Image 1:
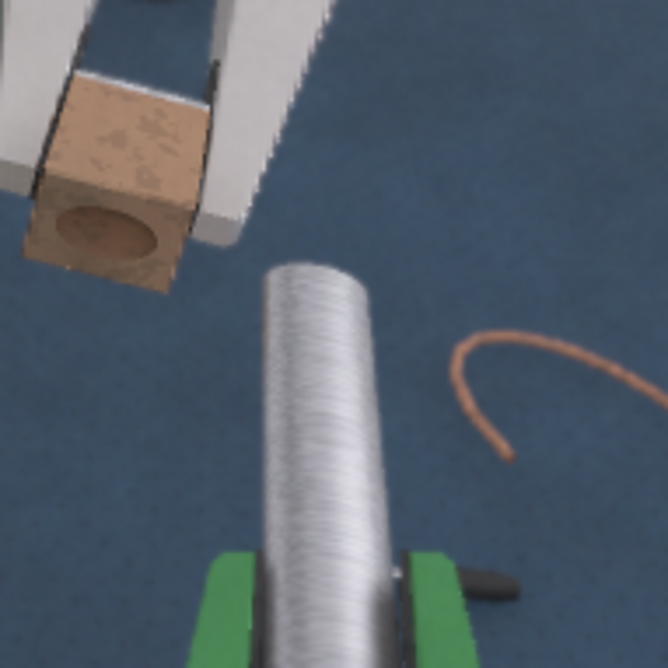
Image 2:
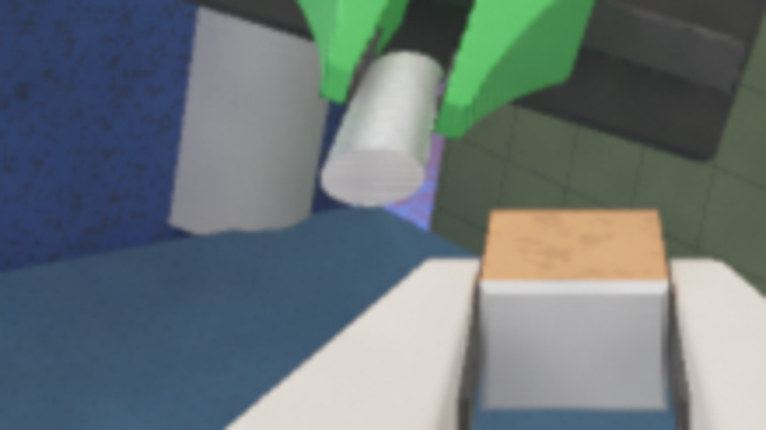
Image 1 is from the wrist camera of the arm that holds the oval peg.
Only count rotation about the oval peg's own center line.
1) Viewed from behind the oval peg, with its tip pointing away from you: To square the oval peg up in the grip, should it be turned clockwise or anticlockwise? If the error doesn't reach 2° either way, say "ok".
Anticlockwise
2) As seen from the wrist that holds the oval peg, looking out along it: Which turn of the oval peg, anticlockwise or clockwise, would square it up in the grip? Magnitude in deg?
Anticlockwise, 20°
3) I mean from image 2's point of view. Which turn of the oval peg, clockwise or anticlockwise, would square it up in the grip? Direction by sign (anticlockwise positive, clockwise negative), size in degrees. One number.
-20
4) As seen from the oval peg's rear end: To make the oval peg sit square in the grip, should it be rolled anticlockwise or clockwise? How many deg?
Anticlockwise, 20°
